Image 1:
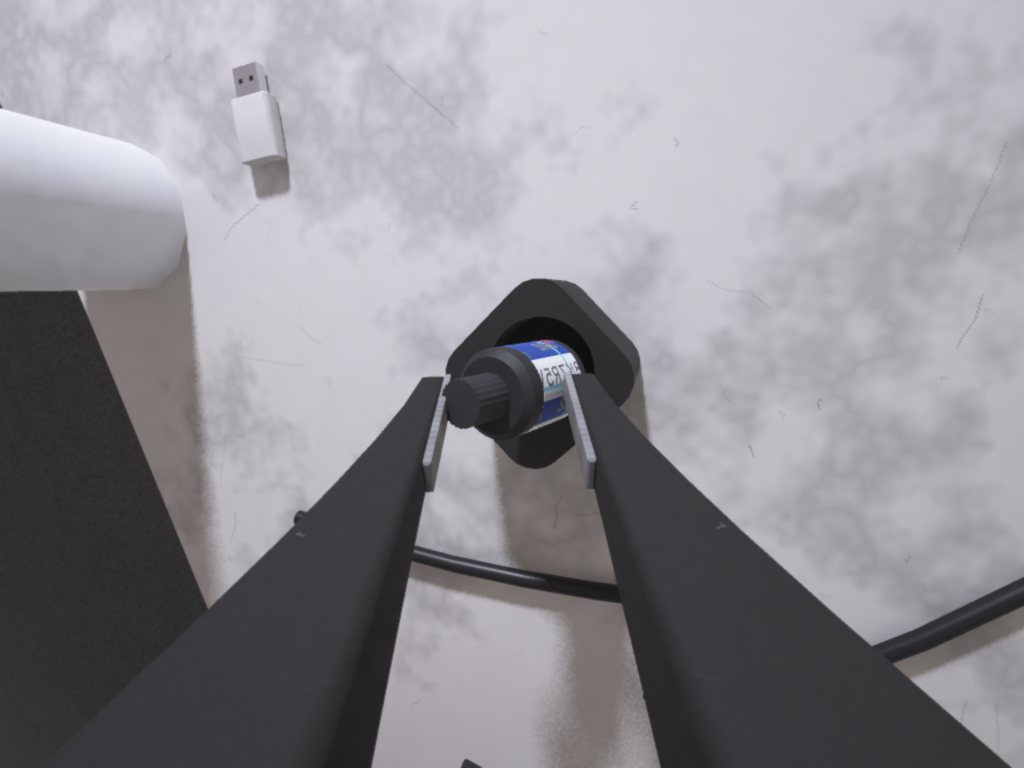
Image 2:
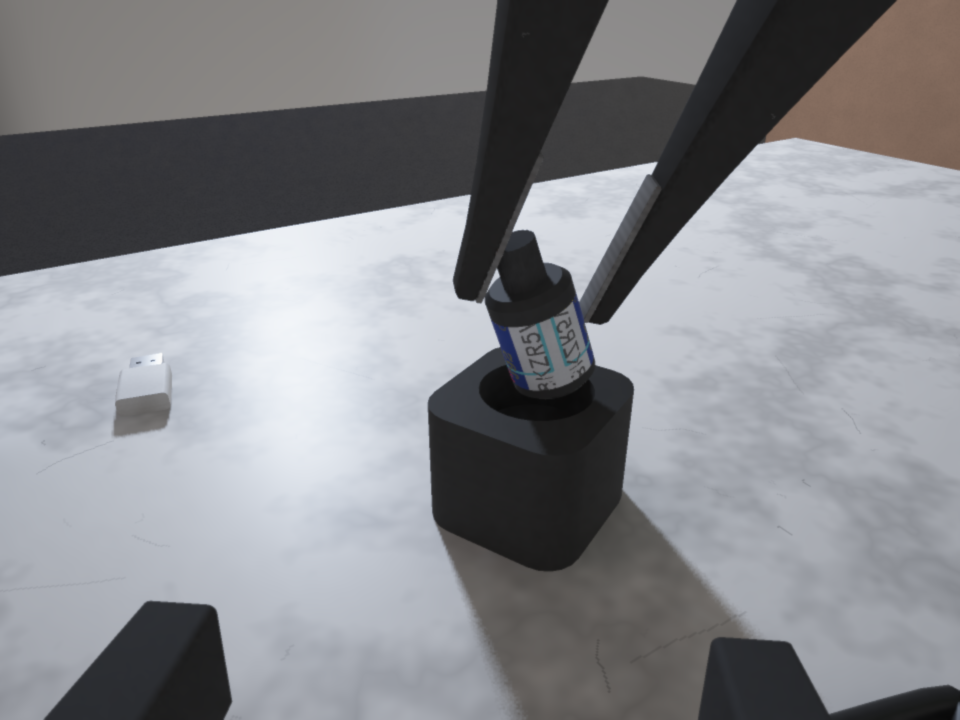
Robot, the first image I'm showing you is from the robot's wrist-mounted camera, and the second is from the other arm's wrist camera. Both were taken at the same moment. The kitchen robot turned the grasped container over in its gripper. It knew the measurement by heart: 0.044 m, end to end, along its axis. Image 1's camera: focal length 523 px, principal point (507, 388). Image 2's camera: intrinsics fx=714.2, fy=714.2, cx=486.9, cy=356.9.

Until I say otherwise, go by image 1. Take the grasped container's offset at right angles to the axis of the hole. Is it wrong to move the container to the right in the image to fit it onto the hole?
Yes
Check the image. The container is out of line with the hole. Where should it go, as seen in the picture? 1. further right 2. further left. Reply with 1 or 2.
2
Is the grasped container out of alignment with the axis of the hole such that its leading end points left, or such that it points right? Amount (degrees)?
right, 18°
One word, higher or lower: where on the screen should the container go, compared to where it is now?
higher
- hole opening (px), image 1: (540, 370)
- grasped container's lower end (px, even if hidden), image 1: (553, 378)
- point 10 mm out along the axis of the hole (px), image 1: (532, 375)
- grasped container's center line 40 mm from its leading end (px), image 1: (469, 401)
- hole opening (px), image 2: (536, 388)
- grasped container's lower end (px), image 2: (555, 377)
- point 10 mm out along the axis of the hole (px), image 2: (538, 358)
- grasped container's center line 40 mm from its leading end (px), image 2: (516, 253)
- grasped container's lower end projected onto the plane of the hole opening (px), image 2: (555, 389)
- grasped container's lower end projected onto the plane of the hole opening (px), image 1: (556, 376)
